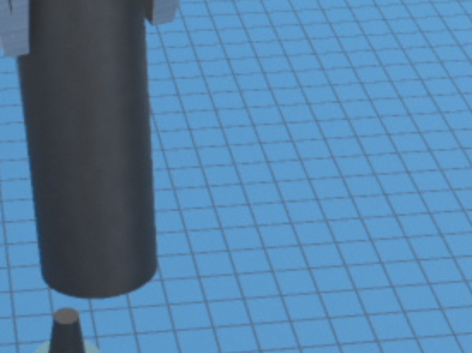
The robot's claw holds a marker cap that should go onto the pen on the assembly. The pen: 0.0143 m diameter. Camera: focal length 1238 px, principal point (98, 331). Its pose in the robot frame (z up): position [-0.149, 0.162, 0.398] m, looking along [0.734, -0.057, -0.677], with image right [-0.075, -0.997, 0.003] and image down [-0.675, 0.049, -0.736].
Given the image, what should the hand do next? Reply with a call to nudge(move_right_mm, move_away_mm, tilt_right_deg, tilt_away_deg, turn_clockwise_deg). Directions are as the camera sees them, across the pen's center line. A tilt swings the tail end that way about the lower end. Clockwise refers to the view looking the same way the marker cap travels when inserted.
nudge(-5.6, 0.7, 4, -10, 0)
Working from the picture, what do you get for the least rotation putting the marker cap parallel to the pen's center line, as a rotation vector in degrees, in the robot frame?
[3, -10, 0]
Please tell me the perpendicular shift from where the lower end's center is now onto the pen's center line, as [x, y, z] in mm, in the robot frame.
[1.1, 5.6, 0.0]
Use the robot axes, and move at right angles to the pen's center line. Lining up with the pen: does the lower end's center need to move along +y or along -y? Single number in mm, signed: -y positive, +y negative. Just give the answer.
-6
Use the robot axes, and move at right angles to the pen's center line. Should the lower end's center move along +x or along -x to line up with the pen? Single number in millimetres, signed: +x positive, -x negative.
1
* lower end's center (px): (99, 269)
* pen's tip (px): (66, 315)
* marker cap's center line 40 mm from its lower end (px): (80, 34)
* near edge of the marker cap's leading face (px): (99, 299)
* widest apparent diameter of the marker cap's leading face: 116 px
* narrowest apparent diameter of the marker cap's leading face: 58 px
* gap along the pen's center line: 11 mm
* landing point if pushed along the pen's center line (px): (99, 318)
